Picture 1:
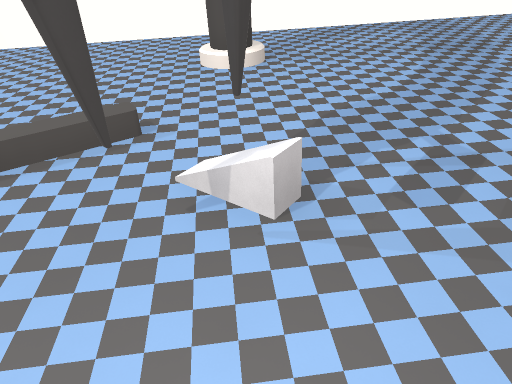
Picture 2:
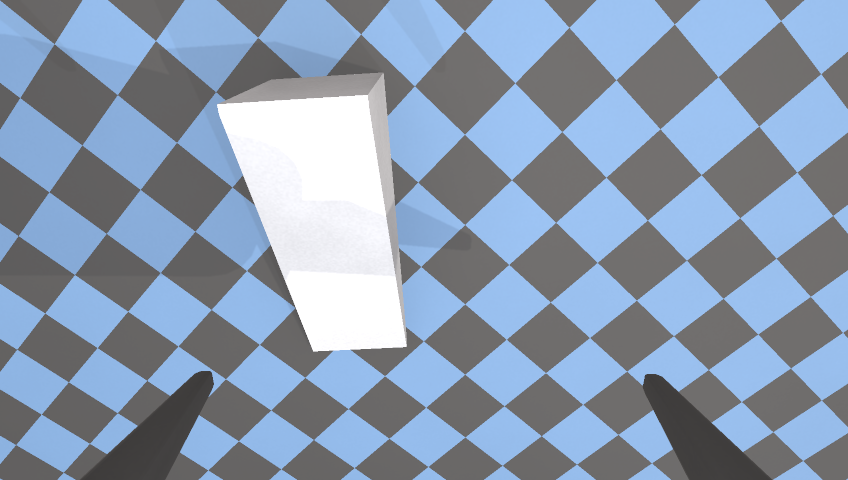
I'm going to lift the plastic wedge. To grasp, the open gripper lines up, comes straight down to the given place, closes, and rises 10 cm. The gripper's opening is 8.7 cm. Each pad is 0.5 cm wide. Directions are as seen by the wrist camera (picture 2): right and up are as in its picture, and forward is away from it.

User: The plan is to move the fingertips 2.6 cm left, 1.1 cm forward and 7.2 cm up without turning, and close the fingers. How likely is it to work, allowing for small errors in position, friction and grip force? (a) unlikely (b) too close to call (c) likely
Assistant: a

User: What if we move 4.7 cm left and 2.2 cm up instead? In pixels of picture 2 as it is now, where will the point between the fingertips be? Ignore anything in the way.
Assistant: [192, 272]

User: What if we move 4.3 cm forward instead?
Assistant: [426, 341]

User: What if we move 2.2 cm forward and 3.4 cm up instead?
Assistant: [427, 217]

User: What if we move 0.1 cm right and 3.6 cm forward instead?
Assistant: [431, 345]

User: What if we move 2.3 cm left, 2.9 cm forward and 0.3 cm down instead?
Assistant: [338, 362]

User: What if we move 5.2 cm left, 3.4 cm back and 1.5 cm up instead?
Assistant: [56, 334]
